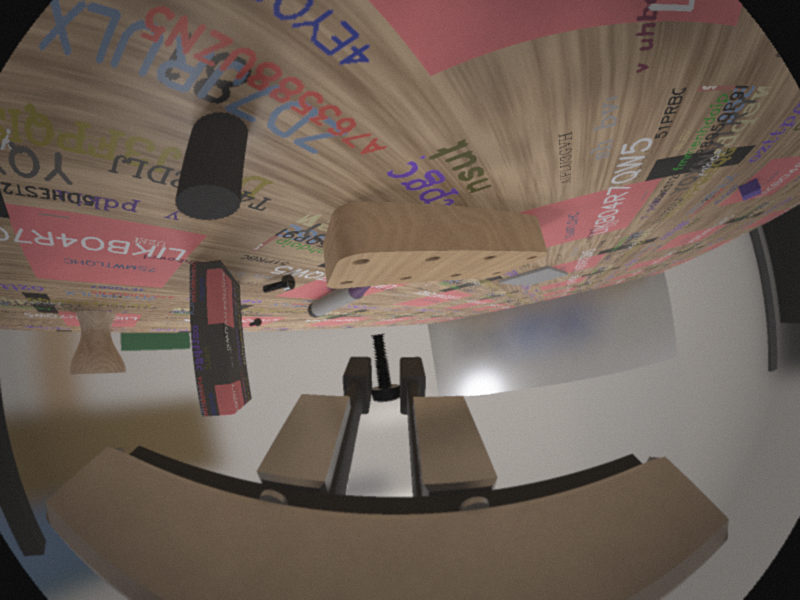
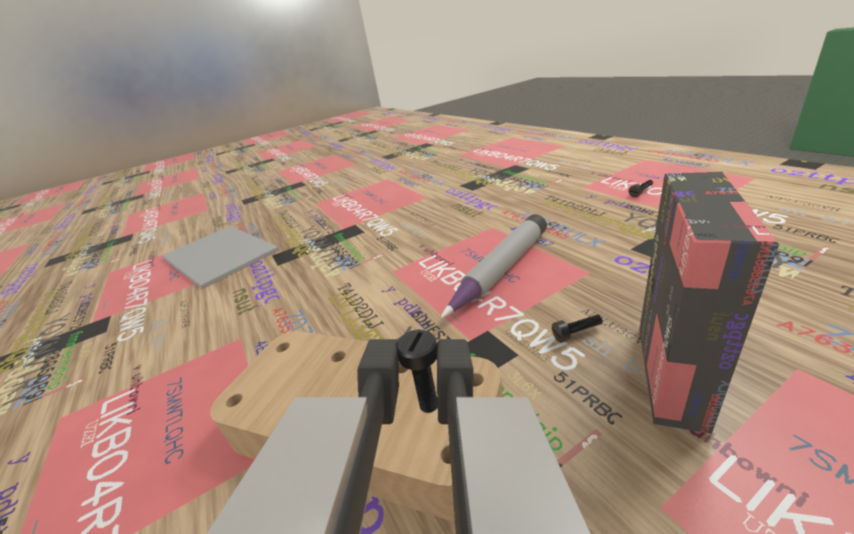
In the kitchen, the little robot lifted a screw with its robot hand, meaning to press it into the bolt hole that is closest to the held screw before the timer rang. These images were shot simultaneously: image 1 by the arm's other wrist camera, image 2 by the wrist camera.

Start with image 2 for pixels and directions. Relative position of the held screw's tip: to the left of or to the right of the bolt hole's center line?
Left

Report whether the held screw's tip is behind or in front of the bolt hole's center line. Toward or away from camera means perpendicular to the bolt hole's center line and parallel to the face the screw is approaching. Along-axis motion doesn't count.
In front

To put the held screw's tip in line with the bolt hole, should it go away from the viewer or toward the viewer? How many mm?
Away, 3 mm

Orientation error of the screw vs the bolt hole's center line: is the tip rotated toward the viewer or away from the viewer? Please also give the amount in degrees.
Toward, 1°

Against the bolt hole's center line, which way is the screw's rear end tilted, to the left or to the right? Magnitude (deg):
Right, 1°

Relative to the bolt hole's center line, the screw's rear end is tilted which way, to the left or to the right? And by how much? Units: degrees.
Right, 1°
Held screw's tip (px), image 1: x=377, y=334
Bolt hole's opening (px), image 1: x=361, y=262
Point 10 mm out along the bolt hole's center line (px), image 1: x=364, y=284
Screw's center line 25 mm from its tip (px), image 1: x=386, y=395
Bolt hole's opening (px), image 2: x=450, y=453
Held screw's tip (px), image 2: x=429, y=405
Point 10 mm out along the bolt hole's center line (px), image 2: x=446, y=436
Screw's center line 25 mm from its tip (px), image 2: x=416, y=345
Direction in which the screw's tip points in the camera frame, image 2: [0.14, 0.85, 0.50]
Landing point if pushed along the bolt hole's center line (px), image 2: x=443, y=465
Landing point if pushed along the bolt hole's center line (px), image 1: x=366, y=258
